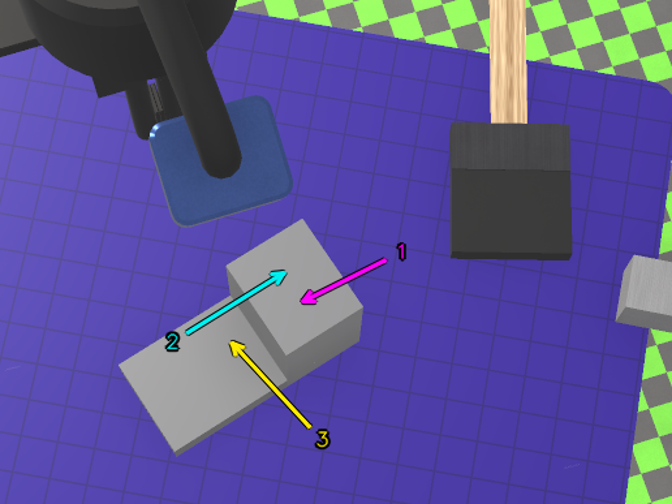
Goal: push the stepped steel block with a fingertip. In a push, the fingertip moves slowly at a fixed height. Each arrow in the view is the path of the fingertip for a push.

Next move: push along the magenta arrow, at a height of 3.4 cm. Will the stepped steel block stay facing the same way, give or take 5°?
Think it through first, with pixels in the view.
The push goes from (384, 260) to (303, 301).
In the view, it goes mostly left.
The center of mass is at (272, 322). Projected to the push's height, it's at (272, 317).
The push's line passes through the center of mass.
Pushing left, through the center of mass, slides it with almost no turn.
Answer: Yes
